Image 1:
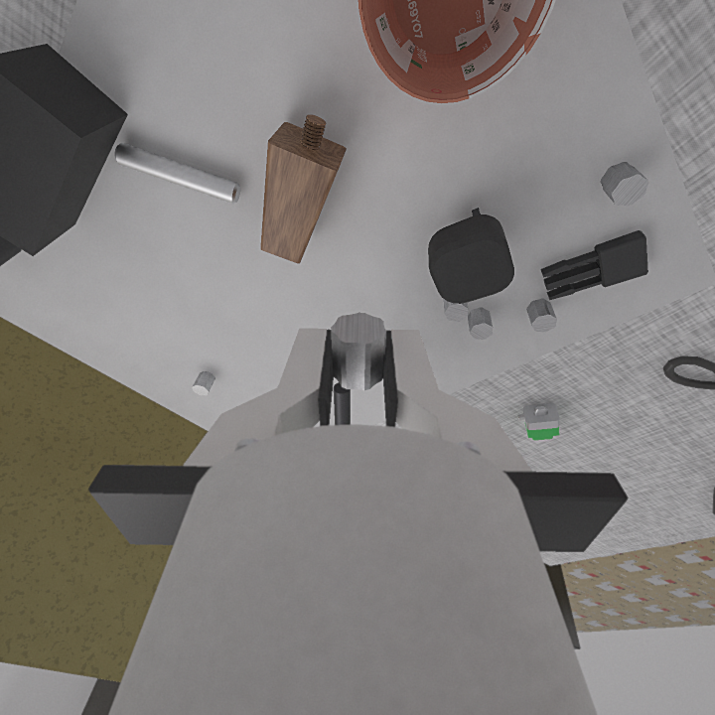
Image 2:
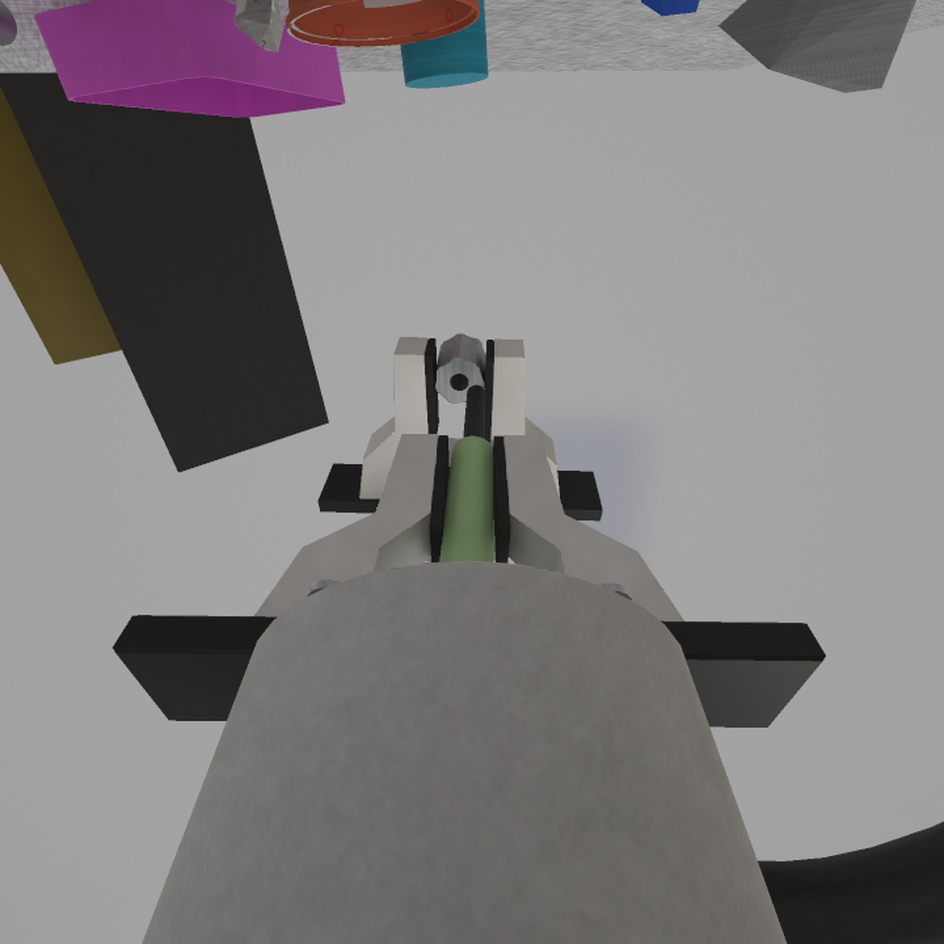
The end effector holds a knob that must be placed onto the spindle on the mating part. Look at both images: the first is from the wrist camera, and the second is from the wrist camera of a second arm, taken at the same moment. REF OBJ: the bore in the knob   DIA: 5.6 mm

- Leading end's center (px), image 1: (358, 373)
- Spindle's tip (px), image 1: (341, 387)
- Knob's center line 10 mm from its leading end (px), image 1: (358, 347)
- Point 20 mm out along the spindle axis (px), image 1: (340, 335)
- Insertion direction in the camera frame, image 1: [-0.01, 0.78, 0.62]
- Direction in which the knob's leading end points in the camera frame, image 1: [0.00, 0.78, 0.62]
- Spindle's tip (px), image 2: (476, 393)
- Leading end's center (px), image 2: (459, 382)
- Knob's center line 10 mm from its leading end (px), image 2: (461, 366)
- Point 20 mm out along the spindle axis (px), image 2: (478, 361)
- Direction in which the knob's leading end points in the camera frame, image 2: [-0.04, 0.62, -0.78]
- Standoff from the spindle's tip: 5.7 mm
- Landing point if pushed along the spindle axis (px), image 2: (458, 392)
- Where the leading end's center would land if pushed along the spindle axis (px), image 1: (358, 387)

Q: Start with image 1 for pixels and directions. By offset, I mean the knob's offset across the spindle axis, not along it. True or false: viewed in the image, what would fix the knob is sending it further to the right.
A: False

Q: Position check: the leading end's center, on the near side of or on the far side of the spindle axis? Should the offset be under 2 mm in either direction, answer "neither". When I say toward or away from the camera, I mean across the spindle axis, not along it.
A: neither
